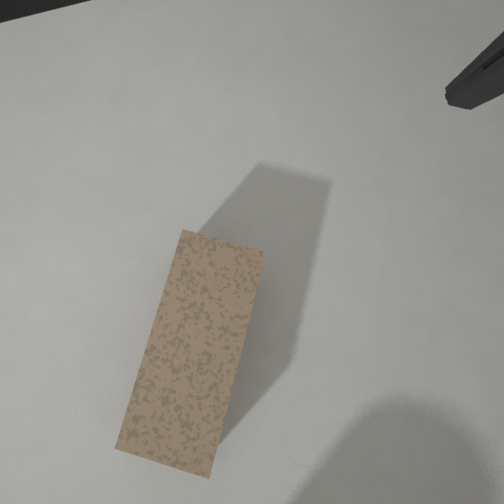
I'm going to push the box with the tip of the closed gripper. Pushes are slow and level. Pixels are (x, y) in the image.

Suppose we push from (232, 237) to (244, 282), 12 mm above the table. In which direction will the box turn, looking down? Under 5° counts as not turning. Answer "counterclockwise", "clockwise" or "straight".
clockwise
